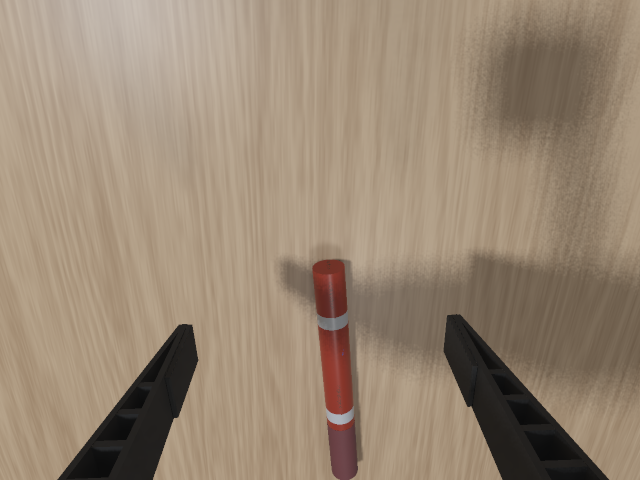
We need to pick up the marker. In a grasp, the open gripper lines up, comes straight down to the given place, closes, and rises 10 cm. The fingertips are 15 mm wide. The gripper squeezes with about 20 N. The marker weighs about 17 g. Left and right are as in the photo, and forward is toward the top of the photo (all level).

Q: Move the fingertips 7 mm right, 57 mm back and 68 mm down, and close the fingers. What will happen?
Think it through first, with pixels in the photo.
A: Open fingertips: (250, 352) and (412, 346)
Their height above the table: 7 mm
Way in: clear.
The fingers overlap it by 9 mm from their tips.
Width at the pads: 16 mm
Once gripped, the pads press on it head-on.
Weight: about 17 g
Center of mass: (337, 379), 20 mm horizontally from the middle of where it's gripped
The pads can hold that.
Answer: It's held firmly, and lifts cleanly.

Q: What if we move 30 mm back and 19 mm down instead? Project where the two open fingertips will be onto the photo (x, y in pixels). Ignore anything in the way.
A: (214, 374) and (424, 367)

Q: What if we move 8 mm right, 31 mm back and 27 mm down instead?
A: (236, 362) and (438, 354)

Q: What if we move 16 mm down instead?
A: (205, 316) and (433, 308)
